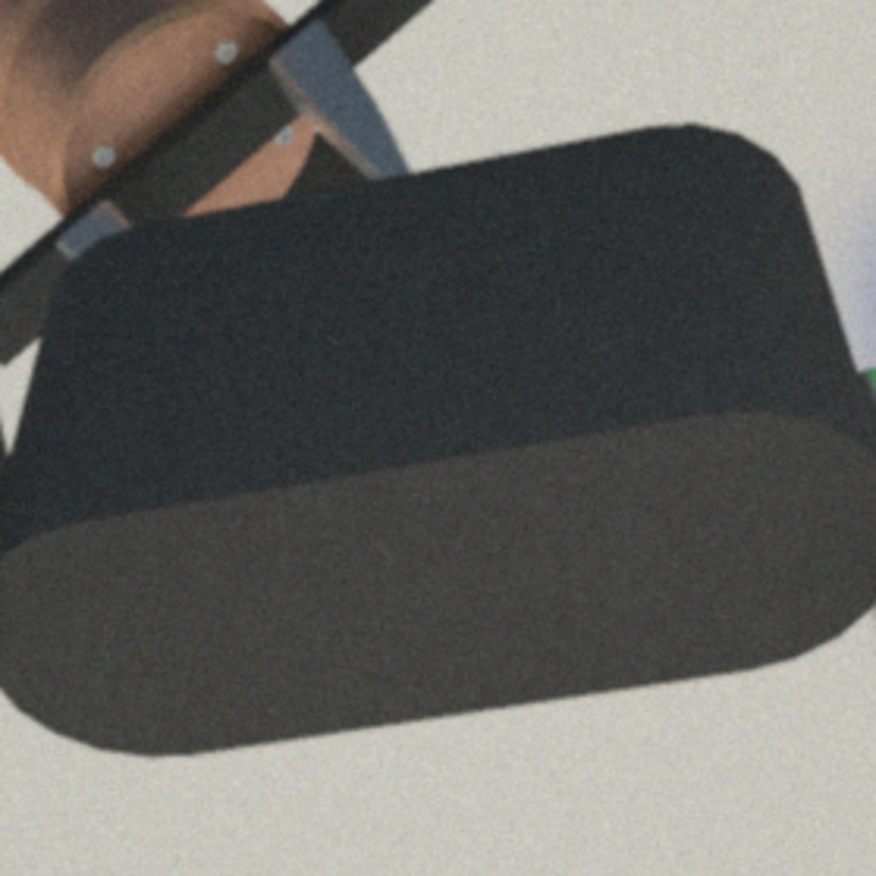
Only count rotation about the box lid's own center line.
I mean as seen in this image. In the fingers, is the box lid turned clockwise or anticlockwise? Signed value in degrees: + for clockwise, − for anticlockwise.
-12
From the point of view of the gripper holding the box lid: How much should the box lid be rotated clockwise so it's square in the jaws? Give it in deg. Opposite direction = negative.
12
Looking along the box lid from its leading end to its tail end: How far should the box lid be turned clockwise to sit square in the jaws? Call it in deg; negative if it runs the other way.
-12
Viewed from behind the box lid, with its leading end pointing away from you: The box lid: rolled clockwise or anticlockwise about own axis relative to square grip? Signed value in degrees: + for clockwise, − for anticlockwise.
-12
